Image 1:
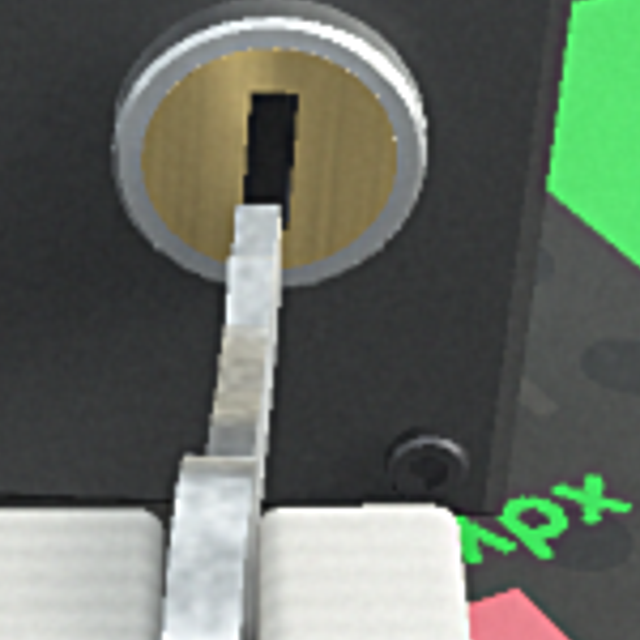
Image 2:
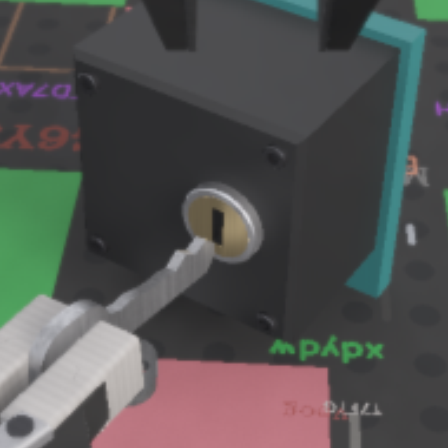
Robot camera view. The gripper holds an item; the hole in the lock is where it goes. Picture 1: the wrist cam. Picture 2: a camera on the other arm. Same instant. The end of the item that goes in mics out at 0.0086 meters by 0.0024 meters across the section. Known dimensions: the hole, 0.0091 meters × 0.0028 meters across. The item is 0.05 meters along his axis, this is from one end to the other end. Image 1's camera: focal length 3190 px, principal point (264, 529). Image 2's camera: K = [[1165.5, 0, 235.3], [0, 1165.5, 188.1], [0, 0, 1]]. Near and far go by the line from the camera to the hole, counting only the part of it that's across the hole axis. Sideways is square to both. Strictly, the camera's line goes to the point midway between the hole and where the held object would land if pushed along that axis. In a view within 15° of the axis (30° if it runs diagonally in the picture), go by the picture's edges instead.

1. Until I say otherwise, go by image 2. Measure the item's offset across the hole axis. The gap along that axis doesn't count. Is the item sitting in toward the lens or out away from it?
out
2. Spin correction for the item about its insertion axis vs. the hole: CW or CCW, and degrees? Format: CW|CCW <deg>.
CW 3
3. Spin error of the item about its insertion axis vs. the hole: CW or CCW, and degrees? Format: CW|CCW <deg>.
CCW 3
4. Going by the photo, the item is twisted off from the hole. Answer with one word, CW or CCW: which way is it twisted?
CCW
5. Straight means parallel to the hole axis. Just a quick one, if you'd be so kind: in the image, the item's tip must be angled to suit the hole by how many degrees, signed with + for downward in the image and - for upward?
-5°
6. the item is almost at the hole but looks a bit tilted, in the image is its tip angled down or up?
its tip is angled down.
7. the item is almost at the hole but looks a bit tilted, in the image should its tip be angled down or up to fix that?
its tip should be angled up.
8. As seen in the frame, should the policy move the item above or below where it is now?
Above
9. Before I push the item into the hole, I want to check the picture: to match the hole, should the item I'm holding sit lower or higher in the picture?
higher
